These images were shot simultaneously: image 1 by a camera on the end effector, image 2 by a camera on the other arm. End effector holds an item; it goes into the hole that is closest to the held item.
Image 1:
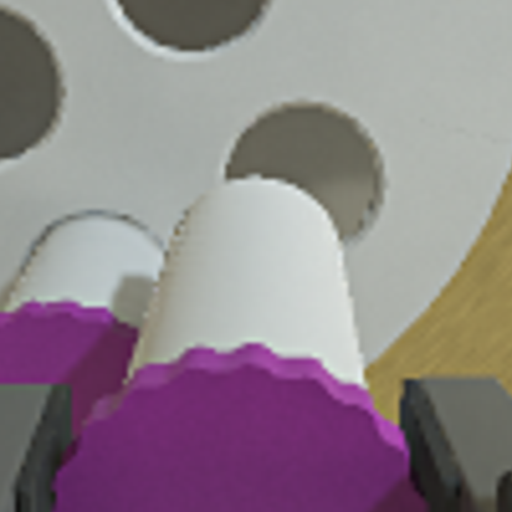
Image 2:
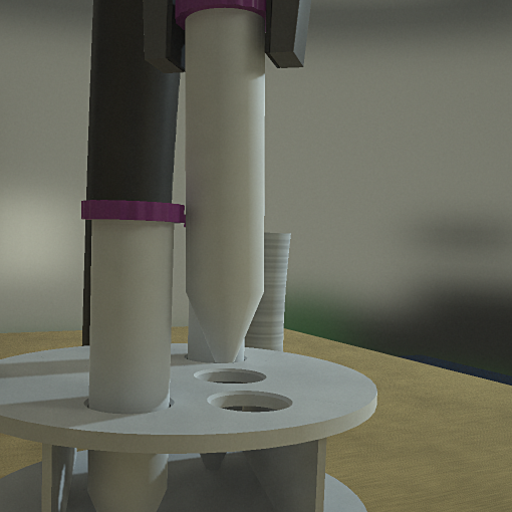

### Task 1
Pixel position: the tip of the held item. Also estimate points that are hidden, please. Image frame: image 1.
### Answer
[256, 228]
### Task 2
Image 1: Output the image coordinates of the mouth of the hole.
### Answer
[301, 185]
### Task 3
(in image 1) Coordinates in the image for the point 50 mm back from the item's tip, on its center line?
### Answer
[251, 305]
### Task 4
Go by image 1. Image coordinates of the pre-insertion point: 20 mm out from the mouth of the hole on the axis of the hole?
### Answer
[307, 208]
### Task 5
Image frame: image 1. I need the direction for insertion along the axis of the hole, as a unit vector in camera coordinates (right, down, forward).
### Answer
[-0.02, -0.33, 0.95]
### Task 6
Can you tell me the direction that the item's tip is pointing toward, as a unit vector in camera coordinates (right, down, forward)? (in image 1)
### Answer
[0.01, -0.32, 0.95]
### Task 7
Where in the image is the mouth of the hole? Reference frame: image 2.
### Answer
[249, 400]
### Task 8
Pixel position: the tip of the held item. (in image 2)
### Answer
[224, 361]
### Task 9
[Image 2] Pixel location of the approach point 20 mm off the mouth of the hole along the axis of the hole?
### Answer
[251, 348]
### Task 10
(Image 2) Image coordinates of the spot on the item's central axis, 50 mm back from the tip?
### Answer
[224, 226]
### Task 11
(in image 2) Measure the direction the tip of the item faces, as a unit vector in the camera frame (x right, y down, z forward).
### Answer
[0.00, 1.00, 0.06]
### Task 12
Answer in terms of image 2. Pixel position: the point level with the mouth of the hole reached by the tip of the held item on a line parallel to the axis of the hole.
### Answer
[223, 400]
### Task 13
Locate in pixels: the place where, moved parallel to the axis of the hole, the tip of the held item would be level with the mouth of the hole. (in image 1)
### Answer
[254, 209]
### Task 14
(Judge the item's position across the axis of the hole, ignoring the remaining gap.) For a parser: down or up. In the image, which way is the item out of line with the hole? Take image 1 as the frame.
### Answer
down
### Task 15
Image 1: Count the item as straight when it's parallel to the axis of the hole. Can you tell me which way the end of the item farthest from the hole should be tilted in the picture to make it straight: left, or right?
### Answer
Right
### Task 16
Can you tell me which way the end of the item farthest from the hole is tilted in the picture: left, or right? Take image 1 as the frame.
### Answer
Left
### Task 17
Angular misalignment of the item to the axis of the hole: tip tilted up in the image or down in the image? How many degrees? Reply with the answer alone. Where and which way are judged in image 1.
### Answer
0°
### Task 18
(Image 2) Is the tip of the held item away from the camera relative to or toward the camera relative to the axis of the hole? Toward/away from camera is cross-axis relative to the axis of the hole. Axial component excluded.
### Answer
Toward
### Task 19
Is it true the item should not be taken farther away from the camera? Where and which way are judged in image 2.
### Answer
No
